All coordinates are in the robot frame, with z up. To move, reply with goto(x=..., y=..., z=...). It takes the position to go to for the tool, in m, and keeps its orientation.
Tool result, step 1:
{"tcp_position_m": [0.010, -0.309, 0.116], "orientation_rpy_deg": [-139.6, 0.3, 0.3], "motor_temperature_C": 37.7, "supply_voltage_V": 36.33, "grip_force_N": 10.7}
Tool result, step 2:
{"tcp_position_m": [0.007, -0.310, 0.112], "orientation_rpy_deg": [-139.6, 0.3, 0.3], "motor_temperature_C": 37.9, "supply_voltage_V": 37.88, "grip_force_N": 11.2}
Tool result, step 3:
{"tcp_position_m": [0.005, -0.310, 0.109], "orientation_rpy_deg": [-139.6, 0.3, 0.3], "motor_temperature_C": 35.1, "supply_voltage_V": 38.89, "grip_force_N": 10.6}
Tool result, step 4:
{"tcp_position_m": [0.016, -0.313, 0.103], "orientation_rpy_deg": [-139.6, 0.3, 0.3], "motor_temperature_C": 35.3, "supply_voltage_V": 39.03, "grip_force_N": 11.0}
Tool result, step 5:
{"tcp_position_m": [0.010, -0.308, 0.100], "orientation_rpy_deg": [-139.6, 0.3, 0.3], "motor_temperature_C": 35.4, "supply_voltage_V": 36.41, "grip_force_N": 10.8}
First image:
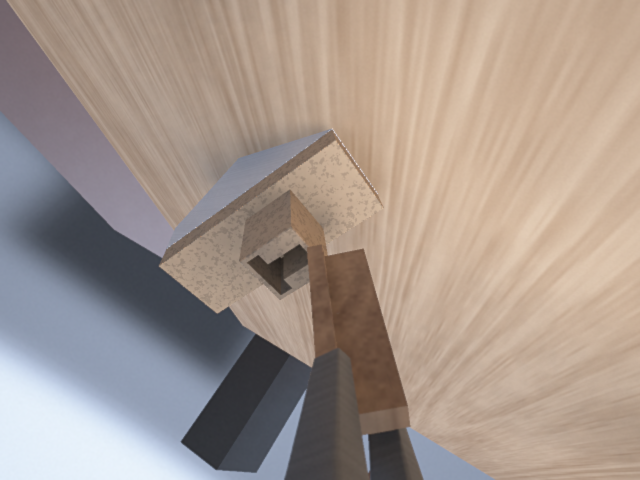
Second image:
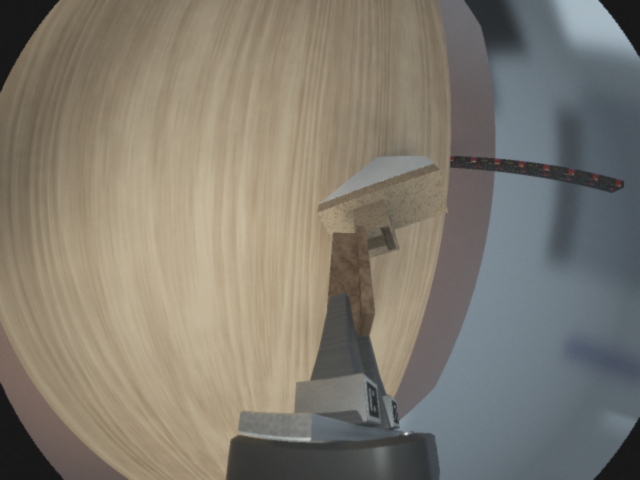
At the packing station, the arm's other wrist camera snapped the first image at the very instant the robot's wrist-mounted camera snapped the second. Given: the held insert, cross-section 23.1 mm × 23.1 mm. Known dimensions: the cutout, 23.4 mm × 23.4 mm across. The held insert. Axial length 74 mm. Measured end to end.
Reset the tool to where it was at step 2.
goto(x=0.007, y=-0.310, z=0.112)
